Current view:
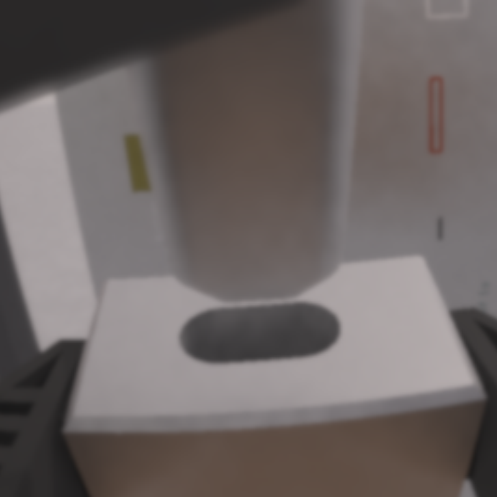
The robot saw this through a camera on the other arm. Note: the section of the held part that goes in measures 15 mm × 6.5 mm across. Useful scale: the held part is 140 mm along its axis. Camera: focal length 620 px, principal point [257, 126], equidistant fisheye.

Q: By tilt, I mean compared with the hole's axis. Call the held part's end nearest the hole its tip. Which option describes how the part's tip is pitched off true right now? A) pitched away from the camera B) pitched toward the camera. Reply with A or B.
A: A

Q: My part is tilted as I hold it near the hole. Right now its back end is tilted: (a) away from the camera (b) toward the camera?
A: b

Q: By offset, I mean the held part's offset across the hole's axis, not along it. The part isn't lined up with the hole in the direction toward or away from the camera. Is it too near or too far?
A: Too near

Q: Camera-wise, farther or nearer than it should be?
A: Nearer
